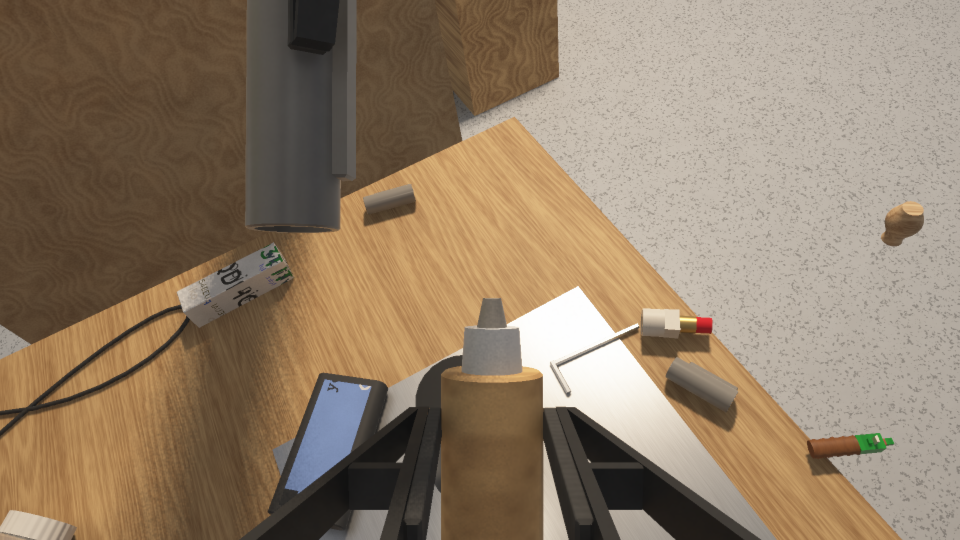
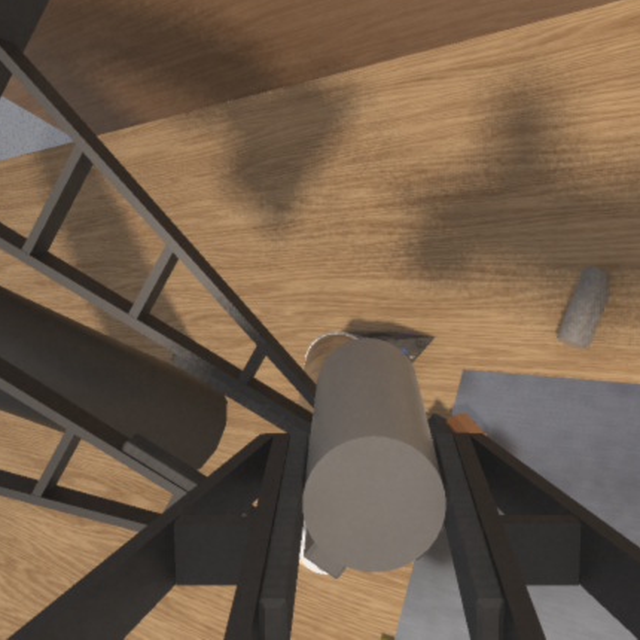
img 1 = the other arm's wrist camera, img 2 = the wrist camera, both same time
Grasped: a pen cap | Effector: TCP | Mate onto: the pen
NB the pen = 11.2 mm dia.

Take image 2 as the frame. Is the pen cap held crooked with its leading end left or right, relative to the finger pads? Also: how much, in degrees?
0°
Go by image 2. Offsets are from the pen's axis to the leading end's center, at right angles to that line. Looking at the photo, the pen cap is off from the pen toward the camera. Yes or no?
Yes
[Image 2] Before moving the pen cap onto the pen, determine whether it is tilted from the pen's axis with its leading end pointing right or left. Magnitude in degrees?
0°
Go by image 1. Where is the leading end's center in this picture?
[293, 229]
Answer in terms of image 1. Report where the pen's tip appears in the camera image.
[492, 298]
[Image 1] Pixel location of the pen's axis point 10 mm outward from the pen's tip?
[491, 243]
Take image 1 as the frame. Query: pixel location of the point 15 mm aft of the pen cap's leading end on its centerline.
[294, 139]
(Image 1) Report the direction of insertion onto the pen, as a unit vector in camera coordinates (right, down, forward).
[0.00, 1.00, -0.02]
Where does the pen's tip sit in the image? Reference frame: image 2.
[325, 562]
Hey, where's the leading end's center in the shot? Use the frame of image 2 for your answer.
[367, 386]
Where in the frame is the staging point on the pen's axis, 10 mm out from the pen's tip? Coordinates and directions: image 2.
[323, 593]
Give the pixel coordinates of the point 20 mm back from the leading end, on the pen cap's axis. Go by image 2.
[370, 434]
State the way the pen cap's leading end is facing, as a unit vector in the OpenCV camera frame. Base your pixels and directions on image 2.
[0.01, -0.14, 0.99]
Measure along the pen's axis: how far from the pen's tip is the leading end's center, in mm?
11.6 mm
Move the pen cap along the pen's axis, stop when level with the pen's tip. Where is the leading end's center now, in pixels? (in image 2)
[366, 364]
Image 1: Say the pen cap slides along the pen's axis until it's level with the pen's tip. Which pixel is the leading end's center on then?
[293, 299]
